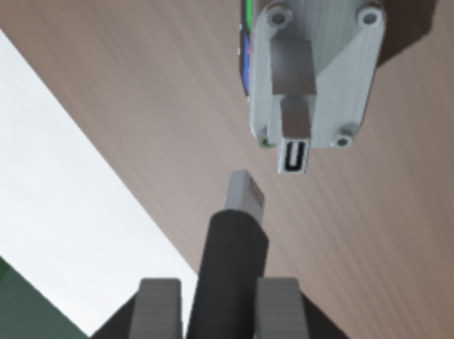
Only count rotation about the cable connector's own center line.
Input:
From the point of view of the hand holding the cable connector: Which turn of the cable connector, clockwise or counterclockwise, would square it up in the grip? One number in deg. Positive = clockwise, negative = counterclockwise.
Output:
26

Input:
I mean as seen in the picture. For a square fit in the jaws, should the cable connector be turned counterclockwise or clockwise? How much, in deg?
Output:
26° clockwise

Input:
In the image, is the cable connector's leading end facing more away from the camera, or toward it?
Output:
Away
